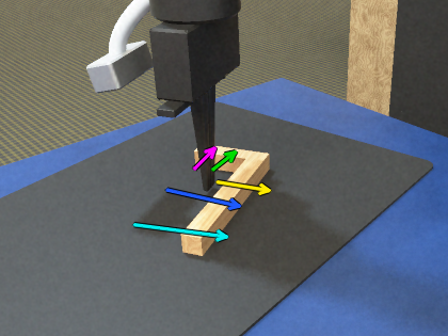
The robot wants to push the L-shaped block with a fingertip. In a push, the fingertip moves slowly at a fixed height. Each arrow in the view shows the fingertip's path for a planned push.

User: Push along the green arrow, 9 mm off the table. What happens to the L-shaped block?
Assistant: It slides, and turns clockwise by about 10° (seen from above).
